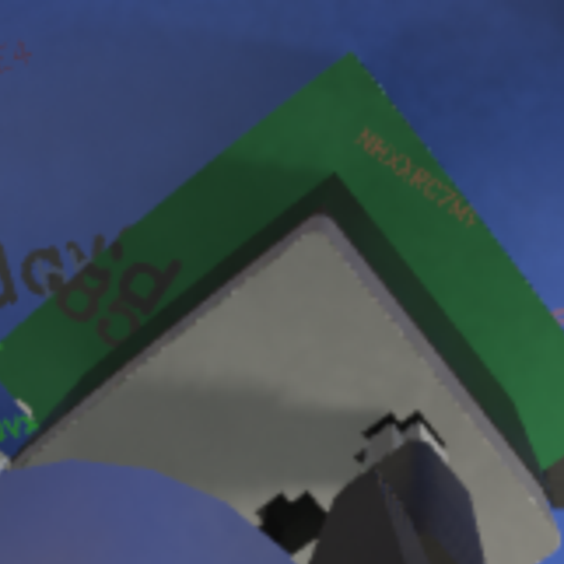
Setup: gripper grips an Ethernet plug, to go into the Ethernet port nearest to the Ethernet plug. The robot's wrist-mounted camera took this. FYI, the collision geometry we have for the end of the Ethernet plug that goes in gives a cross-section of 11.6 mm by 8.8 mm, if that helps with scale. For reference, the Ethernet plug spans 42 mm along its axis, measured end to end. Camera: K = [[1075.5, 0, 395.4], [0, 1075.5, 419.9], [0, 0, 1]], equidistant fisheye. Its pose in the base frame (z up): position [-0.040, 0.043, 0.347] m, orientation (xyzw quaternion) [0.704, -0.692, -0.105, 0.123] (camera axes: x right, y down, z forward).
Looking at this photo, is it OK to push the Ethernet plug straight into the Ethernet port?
Yes. It's lined up and straight, so slide it straight in.
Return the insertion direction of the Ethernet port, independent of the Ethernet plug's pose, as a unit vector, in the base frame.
[0.00, 0.00, -1.00]
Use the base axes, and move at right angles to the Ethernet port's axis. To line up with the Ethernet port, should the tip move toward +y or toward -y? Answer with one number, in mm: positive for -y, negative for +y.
0
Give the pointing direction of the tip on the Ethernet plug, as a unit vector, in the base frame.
[0.00, 0.00, -1.00]
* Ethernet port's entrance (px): [399, 451]
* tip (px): [401, 460]
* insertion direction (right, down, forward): [-0.02, -0.32, 0.95]
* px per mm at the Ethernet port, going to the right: 6.6
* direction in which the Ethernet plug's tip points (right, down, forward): [-0.02, -0.32, 0.95]
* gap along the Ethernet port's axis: 3 mm
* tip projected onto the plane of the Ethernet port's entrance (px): [400, 452]
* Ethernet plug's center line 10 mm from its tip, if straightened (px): [403, 485]
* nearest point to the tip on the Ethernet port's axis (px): [400, 459]
